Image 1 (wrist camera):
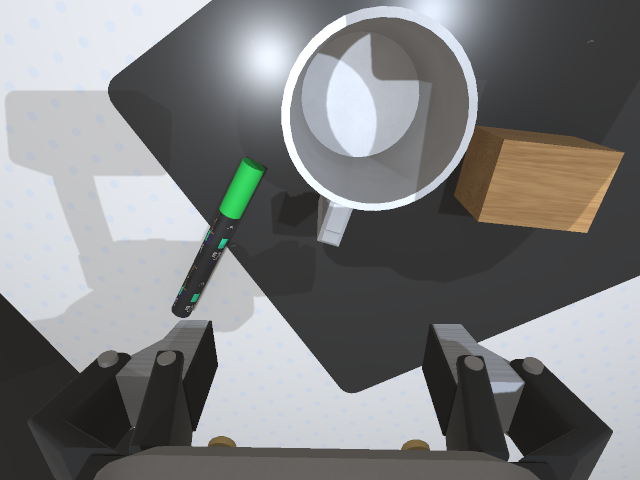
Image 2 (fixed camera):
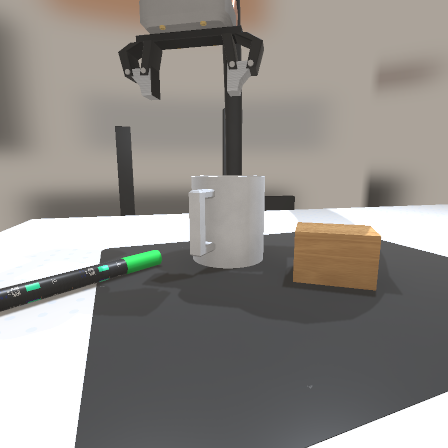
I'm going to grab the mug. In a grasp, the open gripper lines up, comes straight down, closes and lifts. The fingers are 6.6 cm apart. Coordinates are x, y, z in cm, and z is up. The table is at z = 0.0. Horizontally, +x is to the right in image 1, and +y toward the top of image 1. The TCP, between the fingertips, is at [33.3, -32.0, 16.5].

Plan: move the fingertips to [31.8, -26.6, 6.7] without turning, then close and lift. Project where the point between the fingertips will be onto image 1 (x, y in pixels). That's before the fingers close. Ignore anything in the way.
[290, 121]

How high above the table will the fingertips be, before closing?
6.7 cm

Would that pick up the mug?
Yes
